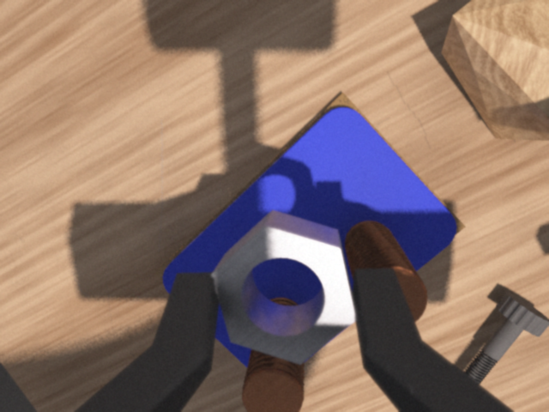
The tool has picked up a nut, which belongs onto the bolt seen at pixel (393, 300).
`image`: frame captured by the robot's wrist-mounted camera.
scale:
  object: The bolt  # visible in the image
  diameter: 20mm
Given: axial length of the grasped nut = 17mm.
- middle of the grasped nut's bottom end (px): (288, 272)
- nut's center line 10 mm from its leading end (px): (285, 286)
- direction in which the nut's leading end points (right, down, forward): [0.11, -0.22, 0.97]
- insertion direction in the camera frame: [0.07, -0.23, 0.97]
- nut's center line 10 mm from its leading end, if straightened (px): (287, 286)
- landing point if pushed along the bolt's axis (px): (288, 268)

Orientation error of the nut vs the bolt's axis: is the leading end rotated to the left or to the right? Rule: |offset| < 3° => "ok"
ok

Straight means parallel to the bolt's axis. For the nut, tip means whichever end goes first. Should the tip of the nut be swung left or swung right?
It should be swung left.

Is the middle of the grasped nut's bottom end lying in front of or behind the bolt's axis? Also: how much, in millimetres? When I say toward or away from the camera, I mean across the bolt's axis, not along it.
15 mm in front

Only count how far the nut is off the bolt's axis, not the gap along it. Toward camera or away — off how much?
15 mm toward the camera.
